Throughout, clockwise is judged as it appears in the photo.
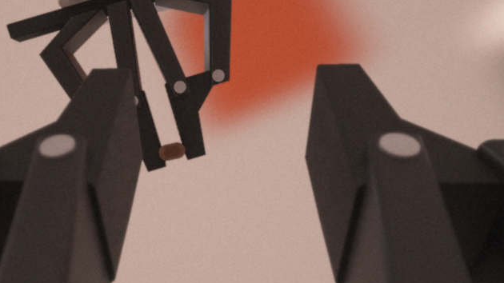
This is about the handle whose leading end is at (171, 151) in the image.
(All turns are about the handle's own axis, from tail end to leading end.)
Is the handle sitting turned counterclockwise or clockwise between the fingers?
clockwise
